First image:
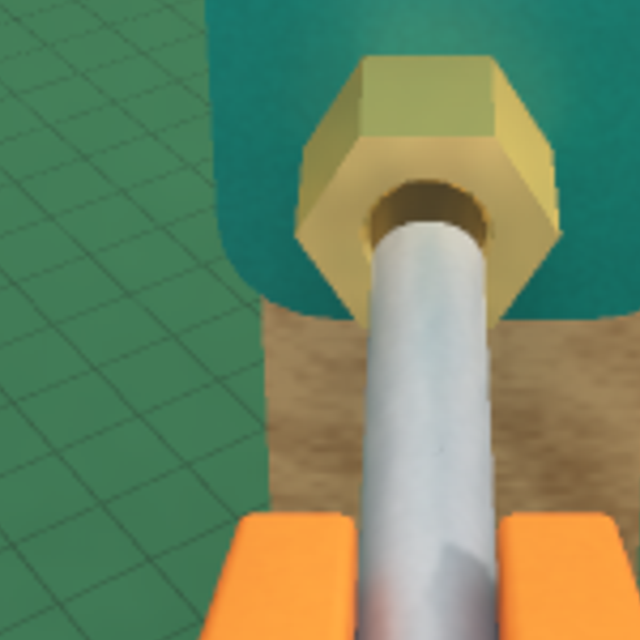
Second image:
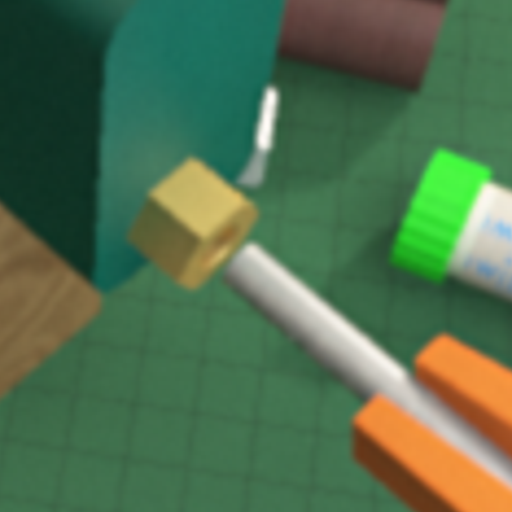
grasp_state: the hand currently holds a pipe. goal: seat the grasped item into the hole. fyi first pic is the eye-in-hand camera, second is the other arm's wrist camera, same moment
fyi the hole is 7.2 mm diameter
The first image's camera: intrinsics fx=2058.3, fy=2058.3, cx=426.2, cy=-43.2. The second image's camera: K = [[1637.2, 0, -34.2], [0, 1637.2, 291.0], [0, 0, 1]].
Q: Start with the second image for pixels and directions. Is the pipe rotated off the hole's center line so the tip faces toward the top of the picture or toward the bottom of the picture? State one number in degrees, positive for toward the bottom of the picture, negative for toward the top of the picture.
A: 0
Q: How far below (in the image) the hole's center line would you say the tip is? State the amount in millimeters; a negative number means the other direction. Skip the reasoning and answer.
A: -0.1
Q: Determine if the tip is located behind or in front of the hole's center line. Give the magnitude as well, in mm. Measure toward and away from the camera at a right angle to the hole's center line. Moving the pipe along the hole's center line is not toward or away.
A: 0.1 mm in front
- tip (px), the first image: (427, 268)
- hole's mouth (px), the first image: (427, 235)
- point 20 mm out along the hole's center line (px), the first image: (427, 455)
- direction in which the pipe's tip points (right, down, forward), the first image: [0.00, -0.45, 0.89]
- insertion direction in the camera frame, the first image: [0.00, -0.45, 0.89]
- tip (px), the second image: (238, 263)
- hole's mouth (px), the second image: (219, 247)
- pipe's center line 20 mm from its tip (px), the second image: (352, 359)
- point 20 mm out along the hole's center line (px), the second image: (331, 342)
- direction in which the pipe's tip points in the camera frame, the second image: [-0.67, -0.63, 0.38]
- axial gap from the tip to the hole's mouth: 3.6 mm
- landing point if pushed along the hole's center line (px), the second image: (219, 246)
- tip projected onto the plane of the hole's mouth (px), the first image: (427, 233)
